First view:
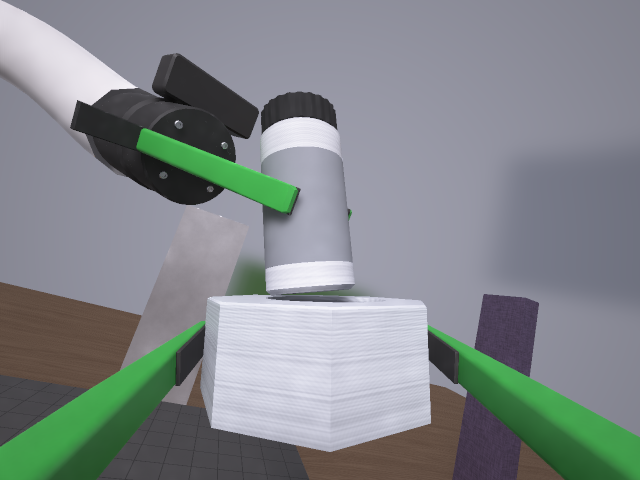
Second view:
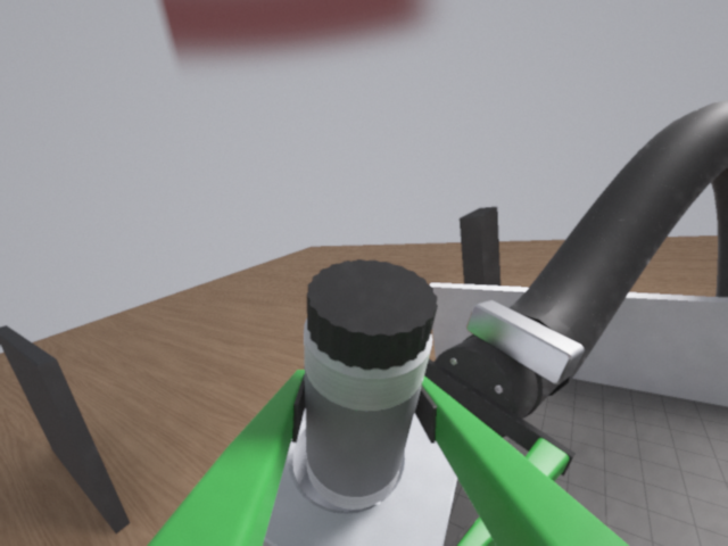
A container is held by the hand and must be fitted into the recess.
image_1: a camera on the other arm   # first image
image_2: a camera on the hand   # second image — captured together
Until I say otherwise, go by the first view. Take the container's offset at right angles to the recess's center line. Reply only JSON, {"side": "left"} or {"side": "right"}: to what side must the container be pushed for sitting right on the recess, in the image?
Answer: {"side": "right"}
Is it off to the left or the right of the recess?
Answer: left
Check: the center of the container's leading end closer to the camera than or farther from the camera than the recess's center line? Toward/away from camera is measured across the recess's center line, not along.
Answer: farther
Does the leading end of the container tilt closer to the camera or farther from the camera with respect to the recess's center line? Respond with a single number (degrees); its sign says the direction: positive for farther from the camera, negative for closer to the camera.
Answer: -2
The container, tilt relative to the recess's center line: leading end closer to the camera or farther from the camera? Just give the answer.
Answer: closer
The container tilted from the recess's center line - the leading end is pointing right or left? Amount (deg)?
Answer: right, 6°
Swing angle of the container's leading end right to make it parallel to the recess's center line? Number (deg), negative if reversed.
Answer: -6
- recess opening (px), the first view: (325, 298)
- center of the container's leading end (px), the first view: (311, 292)
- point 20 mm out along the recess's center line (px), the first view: (326, 253)
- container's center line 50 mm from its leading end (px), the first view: (303, 186)
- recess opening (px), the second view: (347, 449)
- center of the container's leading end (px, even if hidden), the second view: (353, 458)
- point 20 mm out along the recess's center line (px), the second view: (348, 418)
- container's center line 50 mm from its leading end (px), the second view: (362, 378)
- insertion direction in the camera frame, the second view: [-0.05, 0.90, 0.43]
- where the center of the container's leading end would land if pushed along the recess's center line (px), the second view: (353, 462)
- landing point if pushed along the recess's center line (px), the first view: (311, 298)
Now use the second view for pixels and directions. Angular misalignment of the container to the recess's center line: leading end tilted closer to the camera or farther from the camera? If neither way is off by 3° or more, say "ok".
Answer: farther
